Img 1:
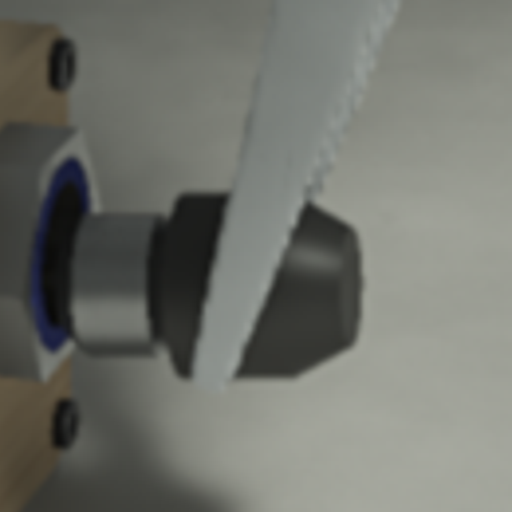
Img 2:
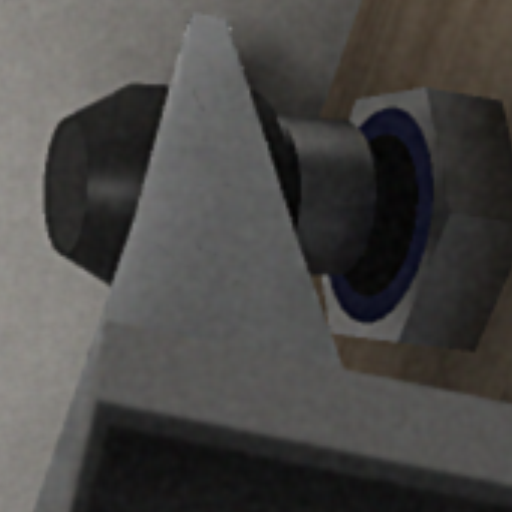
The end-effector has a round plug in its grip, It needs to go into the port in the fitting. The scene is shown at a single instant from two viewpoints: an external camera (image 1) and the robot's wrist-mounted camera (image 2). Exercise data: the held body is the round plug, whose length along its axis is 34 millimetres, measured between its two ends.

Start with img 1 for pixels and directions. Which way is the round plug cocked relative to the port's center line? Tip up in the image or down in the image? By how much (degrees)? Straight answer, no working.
5.5 deg down
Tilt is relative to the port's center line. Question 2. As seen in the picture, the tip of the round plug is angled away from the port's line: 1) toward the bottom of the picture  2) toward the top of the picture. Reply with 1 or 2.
1
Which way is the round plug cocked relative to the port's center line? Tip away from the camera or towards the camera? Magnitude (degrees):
2.1 deg towards
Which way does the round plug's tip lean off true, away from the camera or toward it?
Toward
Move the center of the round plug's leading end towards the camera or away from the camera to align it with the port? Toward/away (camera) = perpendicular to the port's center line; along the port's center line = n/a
towards
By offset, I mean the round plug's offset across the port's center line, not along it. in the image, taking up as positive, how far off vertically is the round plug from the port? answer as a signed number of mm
-3.5 mm
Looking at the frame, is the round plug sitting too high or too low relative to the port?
Too low
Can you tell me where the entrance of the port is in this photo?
(62, 254)
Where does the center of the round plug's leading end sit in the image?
(69, 284)
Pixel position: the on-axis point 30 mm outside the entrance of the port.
(306, 279)
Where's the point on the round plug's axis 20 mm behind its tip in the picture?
(232, 286)
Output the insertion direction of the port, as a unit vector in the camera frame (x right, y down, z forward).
[-0.95, -0.10, 0.29]
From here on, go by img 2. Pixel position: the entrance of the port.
(375, 215)
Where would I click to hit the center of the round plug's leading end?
(357, 198)
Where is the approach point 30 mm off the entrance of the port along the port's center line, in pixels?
(118, 177)
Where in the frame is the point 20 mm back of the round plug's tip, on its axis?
(191, 191)
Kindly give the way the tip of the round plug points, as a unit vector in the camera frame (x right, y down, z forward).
[0.95, 0.04, 0.31]
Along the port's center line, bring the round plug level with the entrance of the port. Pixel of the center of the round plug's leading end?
(363, 199)
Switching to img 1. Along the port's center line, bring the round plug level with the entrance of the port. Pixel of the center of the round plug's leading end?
(63, 284)
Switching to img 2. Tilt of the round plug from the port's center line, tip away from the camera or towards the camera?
away
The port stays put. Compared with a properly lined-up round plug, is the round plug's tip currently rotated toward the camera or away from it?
The tip is rotated 2.3° away from the camera.
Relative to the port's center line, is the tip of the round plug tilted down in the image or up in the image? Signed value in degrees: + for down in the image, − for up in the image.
-5.4
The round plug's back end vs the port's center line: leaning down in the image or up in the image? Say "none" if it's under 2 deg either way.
down
